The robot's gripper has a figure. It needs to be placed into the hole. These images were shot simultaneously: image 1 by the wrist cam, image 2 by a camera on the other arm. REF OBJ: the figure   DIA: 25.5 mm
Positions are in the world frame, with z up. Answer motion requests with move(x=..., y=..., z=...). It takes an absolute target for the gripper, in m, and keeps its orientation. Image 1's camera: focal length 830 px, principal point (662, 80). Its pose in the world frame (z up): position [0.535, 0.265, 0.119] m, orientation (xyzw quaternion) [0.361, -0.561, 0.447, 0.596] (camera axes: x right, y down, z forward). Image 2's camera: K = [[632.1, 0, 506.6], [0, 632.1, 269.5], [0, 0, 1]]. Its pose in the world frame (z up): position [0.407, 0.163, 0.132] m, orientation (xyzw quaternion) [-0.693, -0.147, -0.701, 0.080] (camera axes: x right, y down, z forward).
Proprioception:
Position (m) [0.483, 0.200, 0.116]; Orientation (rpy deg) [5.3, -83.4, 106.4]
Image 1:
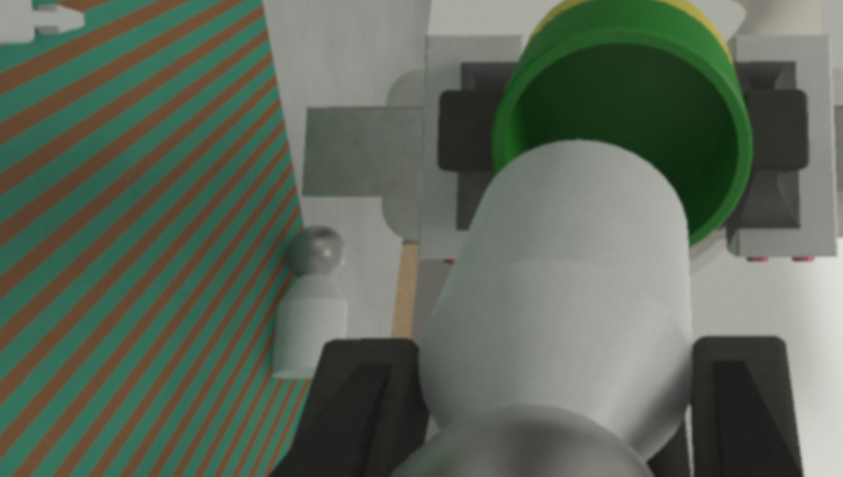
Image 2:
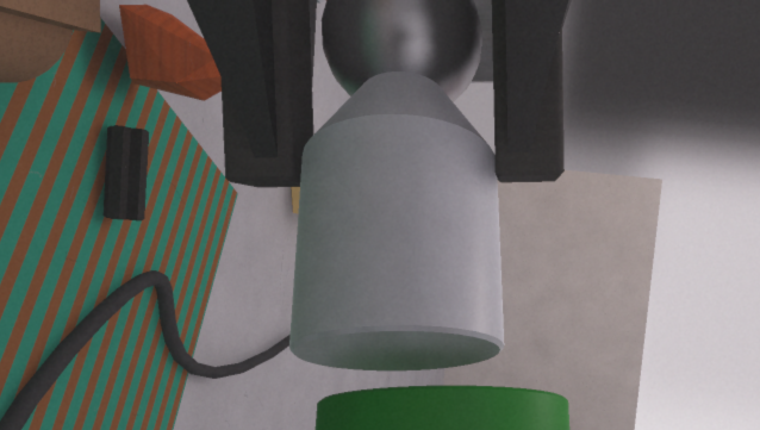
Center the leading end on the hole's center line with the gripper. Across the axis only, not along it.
move(x=0.491, y=0.201, z=0.121)
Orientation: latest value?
[5.3, -83.4, 106.4]
